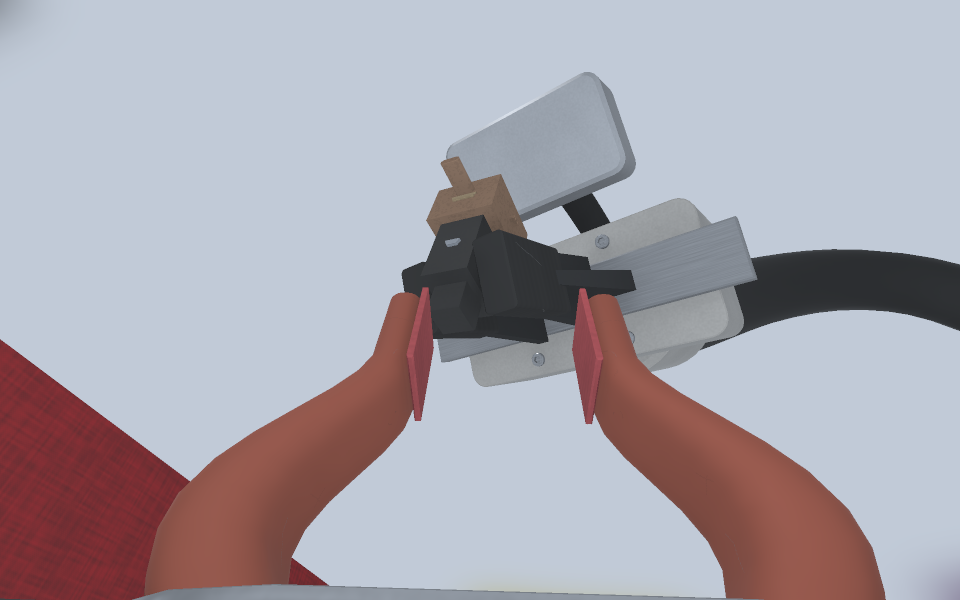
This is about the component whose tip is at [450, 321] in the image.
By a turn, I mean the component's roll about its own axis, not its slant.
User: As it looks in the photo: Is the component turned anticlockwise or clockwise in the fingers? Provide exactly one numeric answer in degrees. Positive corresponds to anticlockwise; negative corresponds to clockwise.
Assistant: -12
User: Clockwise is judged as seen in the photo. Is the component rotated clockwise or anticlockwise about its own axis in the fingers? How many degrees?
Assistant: Clockwise, 12°
